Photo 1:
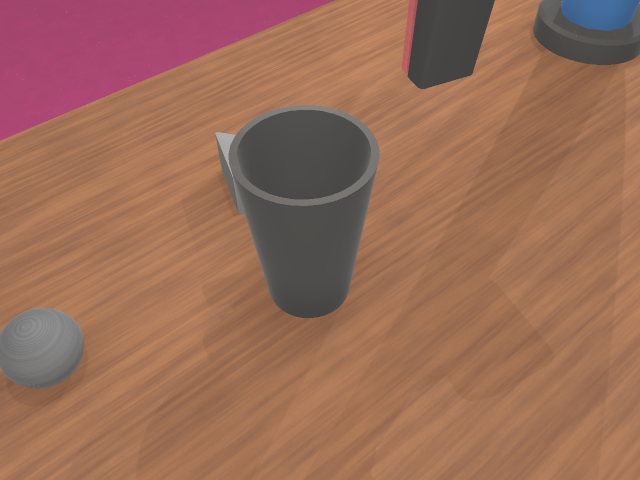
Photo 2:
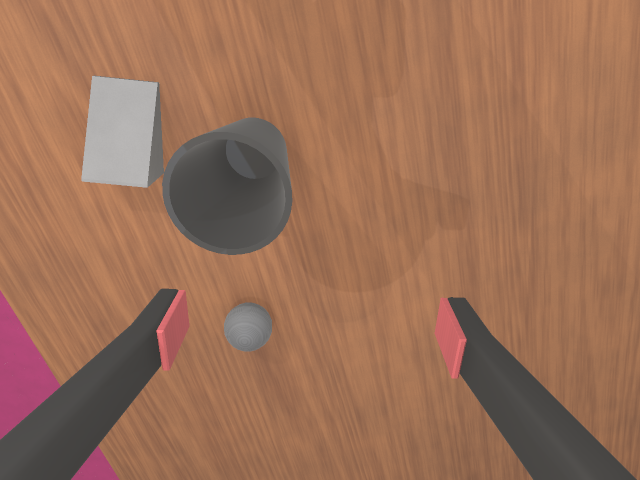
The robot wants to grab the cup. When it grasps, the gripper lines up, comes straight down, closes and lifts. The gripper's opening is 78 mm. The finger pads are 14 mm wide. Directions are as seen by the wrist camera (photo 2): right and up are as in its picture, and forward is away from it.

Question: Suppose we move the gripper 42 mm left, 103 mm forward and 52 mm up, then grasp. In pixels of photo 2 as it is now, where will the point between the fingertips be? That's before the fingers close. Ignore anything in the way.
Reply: [239, 186]

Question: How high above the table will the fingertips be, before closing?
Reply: 75 mm

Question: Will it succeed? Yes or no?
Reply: Yes

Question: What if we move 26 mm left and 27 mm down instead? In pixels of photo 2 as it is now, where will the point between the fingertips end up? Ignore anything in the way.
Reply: [230, 398]

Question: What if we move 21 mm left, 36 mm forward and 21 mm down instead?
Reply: [261, 350]

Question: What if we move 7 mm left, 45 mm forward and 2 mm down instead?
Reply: [297, 299]

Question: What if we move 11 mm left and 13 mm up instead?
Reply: [279, 269]

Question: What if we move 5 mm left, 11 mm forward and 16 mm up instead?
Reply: [299, 260]

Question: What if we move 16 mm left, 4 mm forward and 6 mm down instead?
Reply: [264, 329]

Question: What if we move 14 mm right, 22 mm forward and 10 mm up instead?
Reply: [352, 274]

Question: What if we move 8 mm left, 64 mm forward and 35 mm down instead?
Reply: [297, 364]
